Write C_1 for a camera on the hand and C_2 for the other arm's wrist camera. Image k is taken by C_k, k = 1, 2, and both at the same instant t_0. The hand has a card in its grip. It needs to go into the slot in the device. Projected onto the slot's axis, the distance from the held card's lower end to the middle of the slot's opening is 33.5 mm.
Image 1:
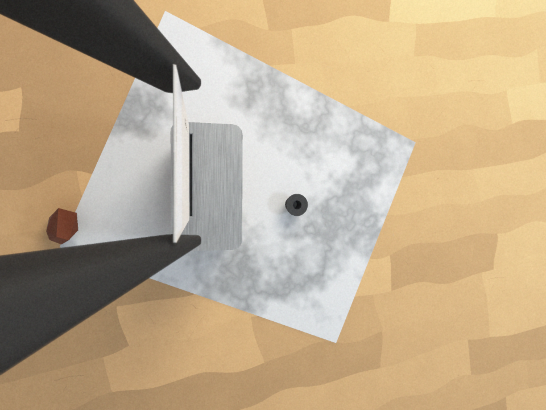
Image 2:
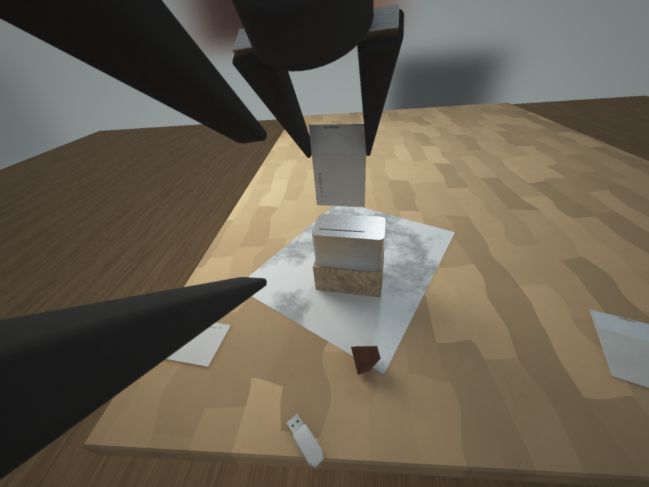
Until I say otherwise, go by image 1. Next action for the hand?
It's lined up and straight, so push it straight in.
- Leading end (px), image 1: x=188, y=172
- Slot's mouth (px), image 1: x=190, y=175
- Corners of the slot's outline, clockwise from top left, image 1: x=189, y=135, x=192, y=135, x=192, y=215, x=189, y=215
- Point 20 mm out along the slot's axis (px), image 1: x=189, y=173
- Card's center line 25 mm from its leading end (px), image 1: x=185, y=169
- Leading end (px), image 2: x=340, y=206
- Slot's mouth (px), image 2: x=341, y=230
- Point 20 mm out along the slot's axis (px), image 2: x=340, y=216
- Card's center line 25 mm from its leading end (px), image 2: x=339, y=185
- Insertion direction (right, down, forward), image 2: [0.07, 0.78, 0.62]
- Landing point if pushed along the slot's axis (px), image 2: x=341, y=230
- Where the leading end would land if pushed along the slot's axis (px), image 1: x=190, y=175
